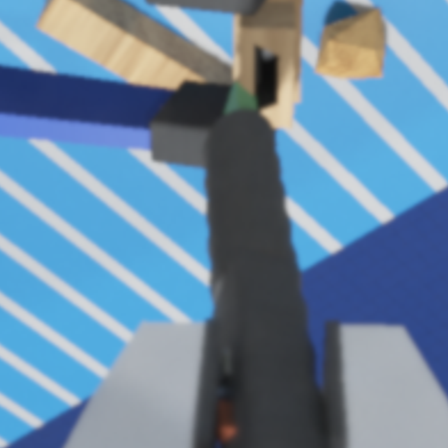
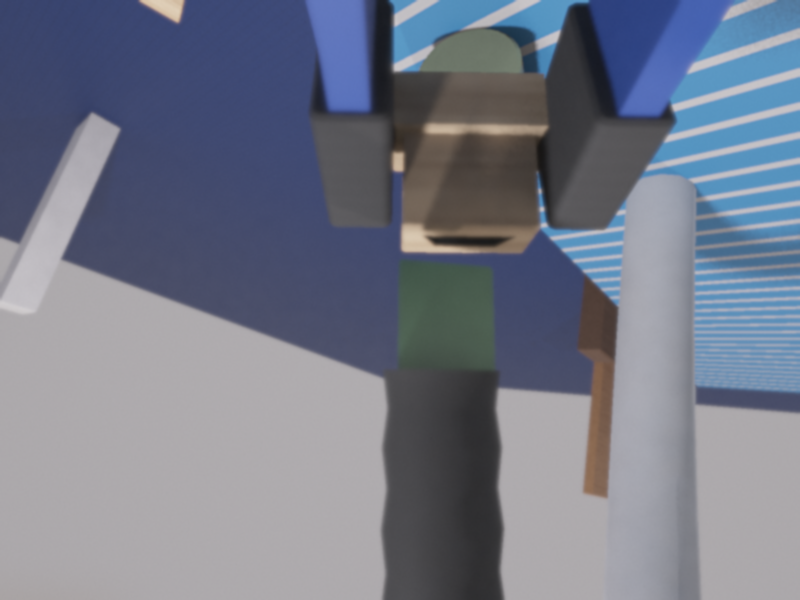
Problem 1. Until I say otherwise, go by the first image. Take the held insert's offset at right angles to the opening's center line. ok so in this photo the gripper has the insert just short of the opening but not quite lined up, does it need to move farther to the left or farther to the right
farther to the right
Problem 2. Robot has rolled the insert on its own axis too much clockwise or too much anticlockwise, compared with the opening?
clockwise
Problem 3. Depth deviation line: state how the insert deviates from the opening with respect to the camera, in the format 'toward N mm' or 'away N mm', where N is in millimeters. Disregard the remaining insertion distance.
away 4.6 mm
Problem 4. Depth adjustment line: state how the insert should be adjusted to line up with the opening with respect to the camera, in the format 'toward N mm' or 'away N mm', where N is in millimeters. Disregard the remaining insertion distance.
toward 4.6 mm
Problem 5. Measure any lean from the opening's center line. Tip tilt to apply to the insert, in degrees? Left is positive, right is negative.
-5°
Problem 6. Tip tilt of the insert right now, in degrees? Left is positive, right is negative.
+5°
